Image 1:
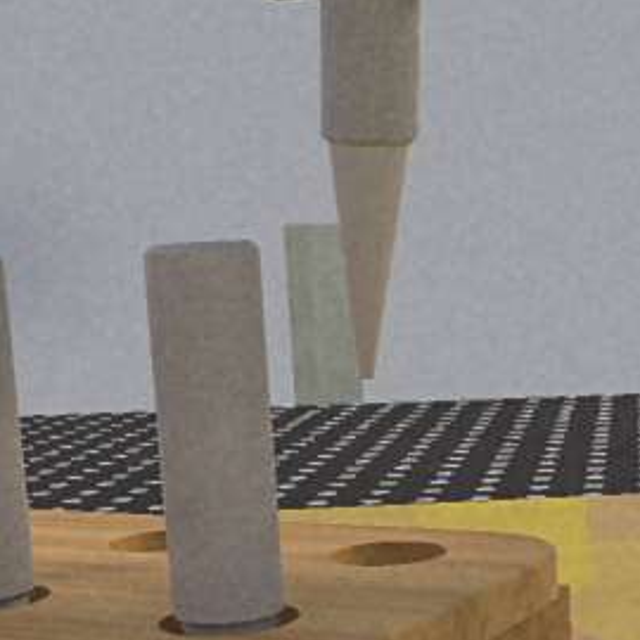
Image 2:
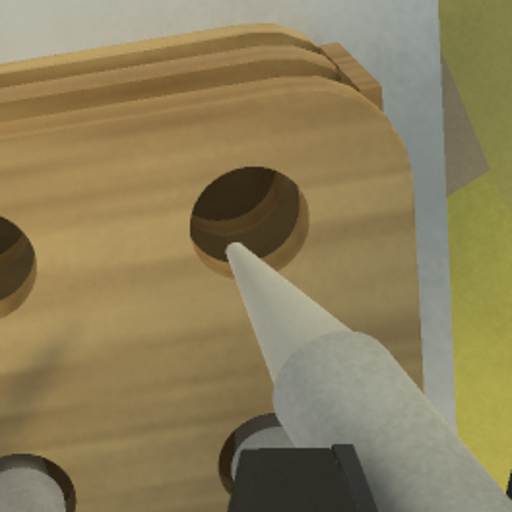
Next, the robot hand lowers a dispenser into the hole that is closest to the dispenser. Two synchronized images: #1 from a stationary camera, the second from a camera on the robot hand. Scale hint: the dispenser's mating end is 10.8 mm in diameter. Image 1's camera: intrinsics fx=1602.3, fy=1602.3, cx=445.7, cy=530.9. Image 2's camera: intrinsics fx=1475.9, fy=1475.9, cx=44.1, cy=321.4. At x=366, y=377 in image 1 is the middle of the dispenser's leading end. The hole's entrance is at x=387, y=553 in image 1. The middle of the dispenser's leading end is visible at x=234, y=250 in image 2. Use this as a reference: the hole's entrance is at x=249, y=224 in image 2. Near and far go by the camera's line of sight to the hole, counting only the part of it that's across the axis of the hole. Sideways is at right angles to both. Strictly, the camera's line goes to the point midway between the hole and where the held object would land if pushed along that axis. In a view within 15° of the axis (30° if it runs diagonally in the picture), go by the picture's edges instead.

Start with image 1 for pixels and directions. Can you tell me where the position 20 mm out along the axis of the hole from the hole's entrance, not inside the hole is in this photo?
x=379, y=405

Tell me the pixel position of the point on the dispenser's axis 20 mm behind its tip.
x=368, y=231

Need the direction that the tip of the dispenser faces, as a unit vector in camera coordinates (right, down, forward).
[-0.03, 0.95, 0.33]

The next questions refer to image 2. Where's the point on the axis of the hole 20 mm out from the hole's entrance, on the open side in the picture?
x=278, y=281

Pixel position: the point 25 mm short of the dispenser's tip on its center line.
x=307, y=351

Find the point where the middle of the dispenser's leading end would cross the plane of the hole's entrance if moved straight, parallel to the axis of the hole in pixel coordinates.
x=205, y=187

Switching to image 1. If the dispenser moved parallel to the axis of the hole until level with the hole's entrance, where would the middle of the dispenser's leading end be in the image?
x=376, y=542

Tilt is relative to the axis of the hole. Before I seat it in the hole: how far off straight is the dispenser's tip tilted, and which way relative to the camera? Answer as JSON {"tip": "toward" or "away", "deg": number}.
{"tip": "away", "deg": 8}

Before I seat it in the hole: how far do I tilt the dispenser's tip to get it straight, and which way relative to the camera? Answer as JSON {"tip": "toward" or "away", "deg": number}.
{"tip": "toward", "deg": 8}

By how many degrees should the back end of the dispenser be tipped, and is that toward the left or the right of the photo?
4°, toward the left.

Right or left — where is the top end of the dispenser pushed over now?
It is pushed over to the right.

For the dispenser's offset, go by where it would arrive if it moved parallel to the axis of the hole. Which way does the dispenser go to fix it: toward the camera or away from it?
Toward the camera, 8.0 mm.

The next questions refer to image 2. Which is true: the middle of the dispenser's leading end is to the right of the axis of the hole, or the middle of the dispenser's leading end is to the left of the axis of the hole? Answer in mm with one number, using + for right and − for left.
-3.1

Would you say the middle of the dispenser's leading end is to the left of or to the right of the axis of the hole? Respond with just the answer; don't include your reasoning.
Left
